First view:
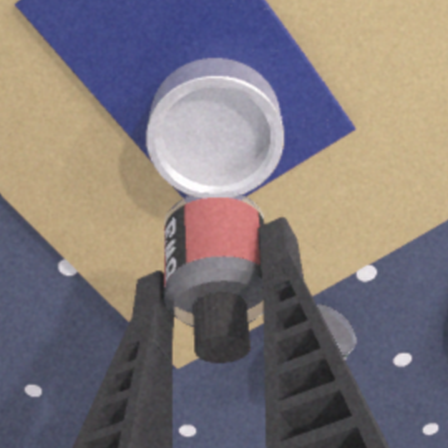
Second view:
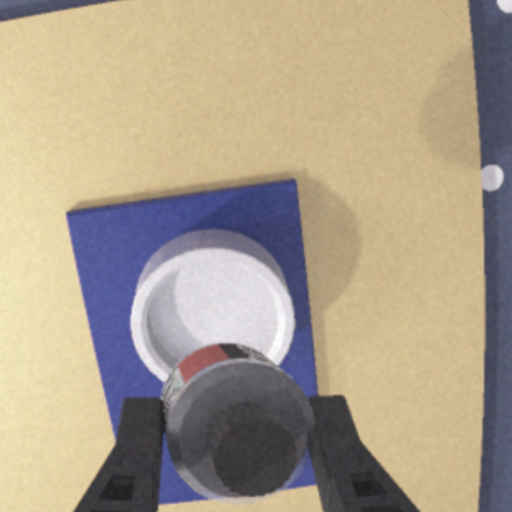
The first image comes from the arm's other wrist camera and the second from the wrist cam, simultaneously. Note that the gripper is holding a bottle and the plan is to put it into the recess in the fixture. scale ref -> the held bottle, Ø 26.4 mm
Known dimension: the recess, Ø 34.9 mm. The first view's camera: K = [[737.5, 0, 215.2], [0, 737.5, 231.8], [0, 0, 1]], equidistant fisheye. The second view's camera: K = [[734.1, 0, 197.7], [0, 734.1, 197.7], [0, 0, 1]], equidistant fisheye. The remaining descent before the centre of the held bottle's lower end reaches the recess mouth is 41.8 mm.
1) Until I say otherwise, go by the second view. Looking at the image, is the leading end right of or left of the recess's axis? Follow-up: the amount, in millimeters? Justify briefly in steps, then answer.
Leading end at (223, 402), recess at (213, 326)
Gap along the axis ≈ 41.8 mm
Pushed straight in, it lands at (218, 320)
Its miss has a component of 5.5 px right
Scale that way ≈ 3.83 px/mm
Offset = 5.5 / 3.83 = 1.4 mm
Answer: 1.4 mm right
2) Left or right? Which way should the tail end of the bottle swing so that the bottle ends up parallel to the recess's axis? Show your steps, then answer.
Leading end at (223, 402)
30 mm back along its center line: (246, 441)
If it were straight, that would be at (228, 488)
The difference has a component of 20.0 px right
At about 5.85 px/mm, that's 20.0 / 5.85 = 3.4 mm
Its tail end leans asin(3.4 / 30) = 7° that way, so its leading end points left
Answer: left
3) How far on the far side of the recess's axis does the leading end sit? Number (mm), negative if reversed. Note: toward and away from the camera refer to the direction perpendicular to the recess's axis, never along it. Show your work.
The second view: leading end at (223, 402), recess at (213, 326)
The first view: leading end at (213, 218), recess at (215, 140)
Let g be the gap along the axis, d the offset away from the second view's camera, and s the offset to the right in the second view
s ≈ 1.4 mm
In the second view it looks 16.1 mm out along the axis: 0.42 g + 0.91 d - 0.01 s = 16.1
In the first view it looks 20.4 mm out along the axis: 0.44 g - 0.77 d + 0.46 s = 20.4
Solving: g = 42.0 mm, d = -1.7 mm
Answer: -1.7
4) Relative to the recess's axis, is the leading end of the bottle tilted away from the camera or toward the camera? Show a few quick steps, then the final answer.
Leading end at (223, 402)
30 mm back along its center line: (246, 441)
If it were straight, that would be at (228, 488)
The difference has a component of 41.1 px toward the camera
At about 4.64 px/mm, that's 41.1 / 4.64 = 8.9 mm
Its tail end leans asin(8.9 / 30) = 17° that way, so its leading end points away from the camera
Answer: away
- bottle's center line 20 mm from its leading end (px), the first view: (217, 280)
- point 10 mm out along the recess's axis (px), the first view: (215, 155)
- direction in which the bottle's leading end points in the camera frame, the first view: [-0.05, -0.78, 0.62]
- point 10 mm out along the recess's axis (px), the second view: (213, 342)
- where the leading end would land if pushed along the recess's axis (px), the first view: (213, 146)
